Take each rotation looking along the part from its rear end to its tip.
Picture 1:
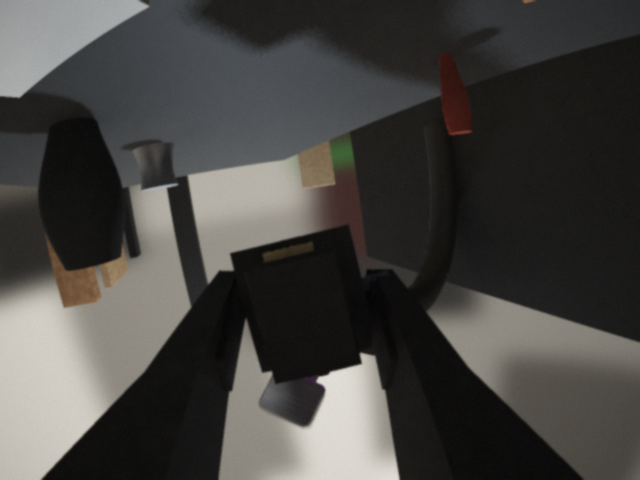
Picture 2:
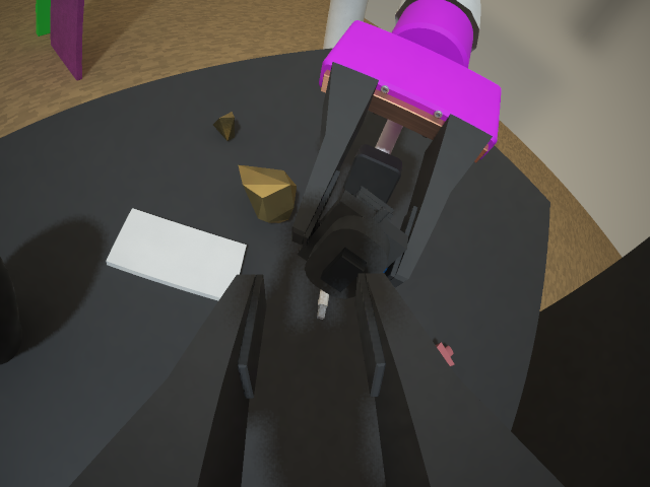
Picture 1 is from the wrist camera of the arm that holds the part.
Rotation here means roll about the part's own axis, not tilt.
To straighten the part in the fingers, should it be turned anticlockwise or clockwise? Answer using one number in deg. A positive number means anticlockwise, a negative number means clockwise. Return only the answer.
-13
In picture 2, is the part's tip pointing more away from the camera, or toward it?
toward
